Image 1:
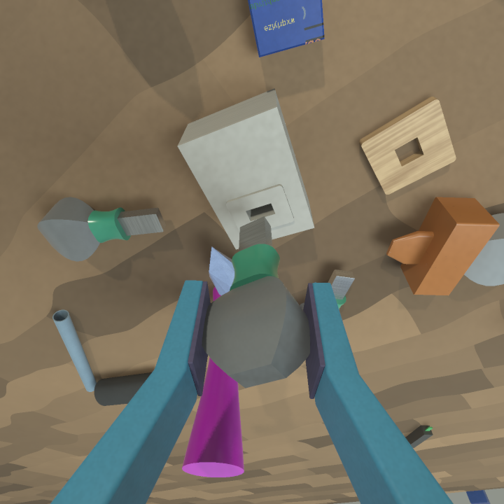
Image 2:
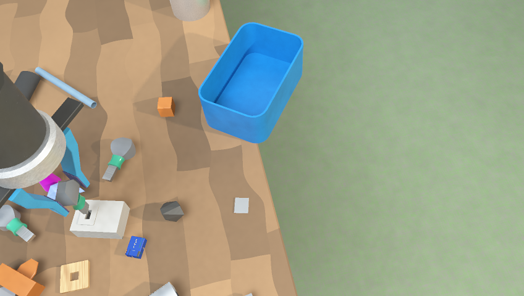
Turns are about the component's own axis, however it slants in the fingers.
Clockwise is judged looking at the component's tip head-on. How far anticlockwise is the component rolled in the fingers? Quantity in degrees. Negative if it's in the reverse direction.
-29.2

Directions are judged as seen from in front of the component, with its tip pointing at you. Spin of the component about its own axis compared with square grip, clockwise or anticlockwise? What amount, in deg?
29.2 deg clockwise

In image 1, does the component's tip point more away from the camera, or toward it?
away

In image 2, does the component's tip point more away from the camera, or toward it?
away
